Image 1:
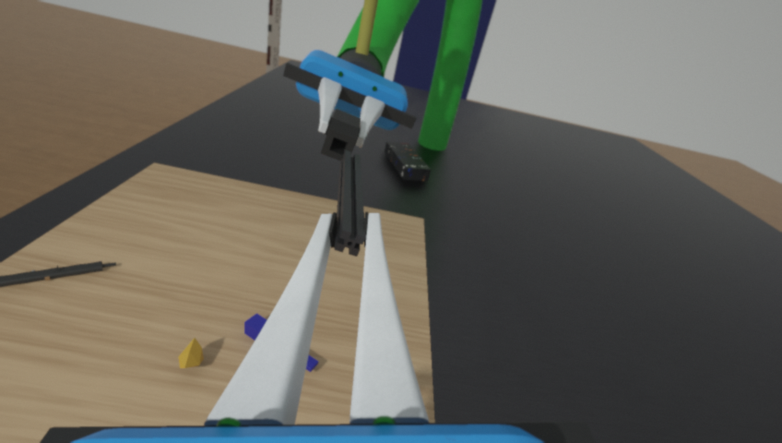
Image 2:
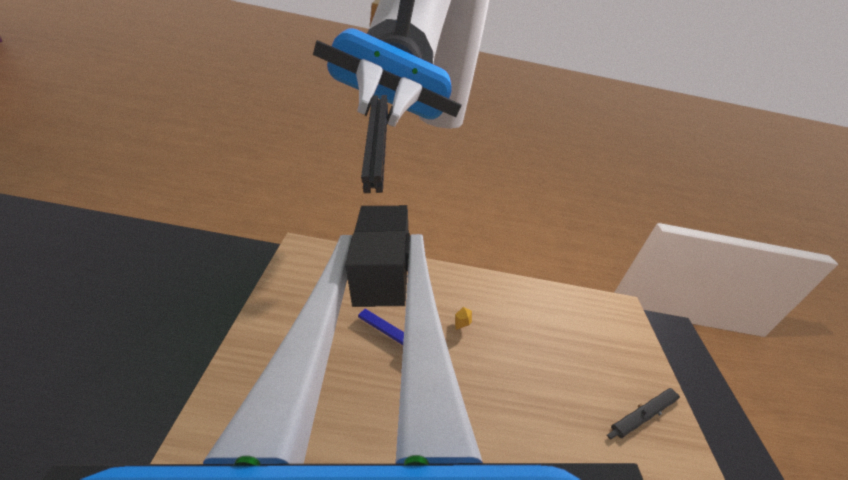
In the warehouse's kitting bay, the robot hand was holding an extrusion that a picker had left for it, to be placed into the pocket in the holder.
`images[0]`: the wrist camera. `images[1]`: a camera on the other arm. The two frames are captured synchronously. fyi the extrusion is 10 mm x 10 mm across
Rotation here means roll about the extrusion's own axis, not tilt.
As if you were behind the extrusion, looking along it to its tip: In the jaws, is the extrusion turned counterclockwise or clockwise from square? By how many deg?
clockwise, 25°

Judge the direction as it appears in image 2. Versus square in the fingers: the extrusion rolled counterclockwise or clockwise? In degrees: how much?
counterclockwise, 25°
